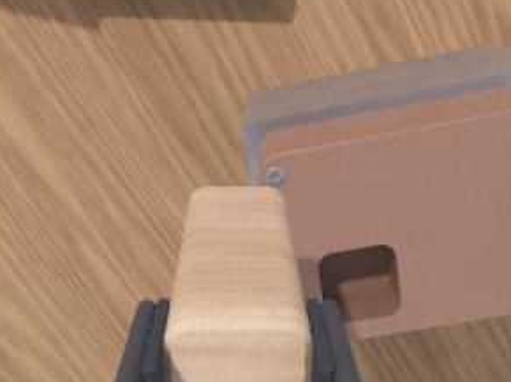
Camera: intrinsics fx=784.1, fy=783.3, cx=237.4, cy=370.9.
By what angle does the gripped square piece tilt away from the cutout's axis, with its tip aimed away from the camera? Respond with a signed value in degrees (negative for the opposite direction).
-1.0
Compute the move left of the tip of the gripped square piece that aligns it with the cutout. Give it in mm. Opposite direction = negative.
-30.8
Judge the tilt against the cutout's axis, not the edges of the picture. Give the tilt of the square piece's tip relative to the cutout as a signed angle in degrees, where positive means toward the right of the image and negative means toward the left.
-1.9°
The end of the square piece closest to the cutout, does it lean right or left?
It leans left.
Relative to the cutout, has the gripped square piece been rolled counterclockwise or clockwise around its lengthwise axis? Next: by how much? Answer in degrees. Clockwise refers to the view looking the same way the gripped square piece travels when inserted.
11.0 degrees clockwise
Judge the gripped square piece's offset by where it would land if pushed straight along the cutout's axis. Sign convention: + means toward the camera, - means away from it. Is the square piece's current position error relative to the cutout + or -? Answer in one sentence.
The error is +.
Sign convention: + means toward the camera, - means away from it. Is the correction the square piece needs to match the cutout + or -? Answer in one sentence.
The correction is -.
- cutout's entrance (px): (359, 285)
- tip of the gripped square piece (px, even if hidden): (236, 232)
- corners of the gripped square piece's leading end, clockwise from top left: (193, 190), (280, 190), (278, 271), (196, 271)
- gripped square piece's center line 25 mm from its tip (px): (237, 268)
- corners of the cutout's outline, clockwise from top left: (315, 255), (394, 242), (402, 314), (326, 326)
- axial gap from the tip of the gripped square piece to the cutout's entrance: 39.3 mm
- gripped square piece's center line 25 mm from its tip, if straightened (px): (233, 267)
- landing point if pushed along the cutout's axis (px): (241, 190)
